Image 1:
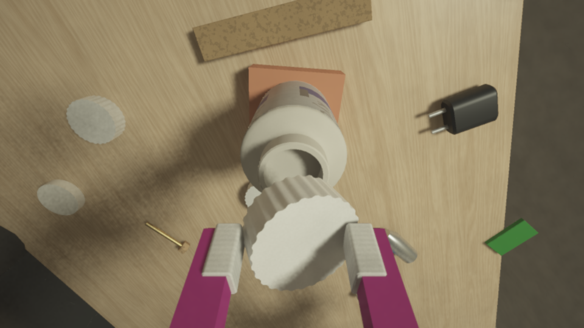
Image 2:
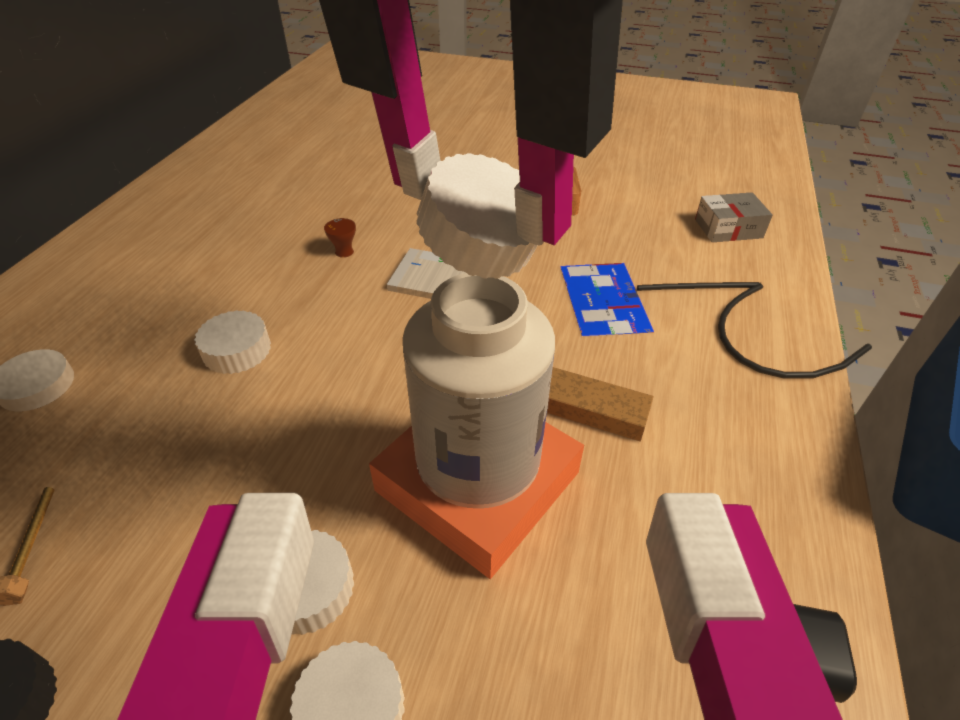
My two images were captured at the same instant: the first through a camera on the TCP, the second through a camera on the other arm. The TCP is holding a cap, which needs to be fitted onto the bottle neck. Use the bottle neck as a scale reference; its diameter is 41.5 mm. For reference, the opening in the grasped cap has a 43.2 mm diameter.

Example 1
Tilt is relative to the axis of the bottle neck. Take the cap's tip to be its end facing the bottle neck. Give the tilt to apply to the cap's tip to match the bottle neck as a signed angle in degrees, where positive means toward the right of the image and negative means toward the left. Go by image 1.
+21°

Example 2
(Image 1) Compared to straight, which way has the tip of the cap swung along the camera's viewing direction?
Away from the camera

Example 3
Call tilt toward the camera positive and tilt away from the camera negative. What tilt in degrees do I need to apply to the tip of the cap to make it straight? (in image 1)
+3°

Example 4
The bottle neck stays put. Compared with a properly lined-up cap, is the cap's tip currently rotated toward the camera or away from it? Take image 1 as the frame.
The tip is rotated 3° away from the camera.

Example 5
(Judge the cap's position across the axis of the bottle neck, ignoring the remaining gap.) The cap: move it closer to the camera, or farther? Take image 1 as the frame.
Closer

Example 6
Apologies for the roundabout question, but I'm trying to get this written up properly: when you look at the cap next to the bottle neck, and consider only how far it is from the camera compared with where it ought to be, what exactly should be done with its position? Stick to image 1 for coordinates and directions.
Move it closer to the camera

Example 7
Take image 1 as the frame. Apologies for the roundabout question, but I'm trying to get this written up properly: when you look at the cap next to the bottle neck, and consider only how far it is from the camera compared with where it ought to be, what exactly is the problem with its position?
It's too far from the camera
